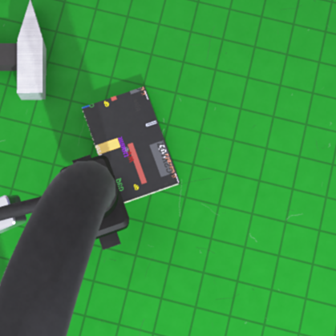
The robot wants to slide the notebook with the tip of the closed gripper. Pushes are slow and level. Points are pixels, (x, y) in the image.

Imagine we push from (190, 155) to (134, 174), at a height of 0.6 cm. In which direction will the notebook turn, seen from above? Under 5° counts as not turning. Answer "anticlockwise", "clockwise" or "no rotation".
clockwise
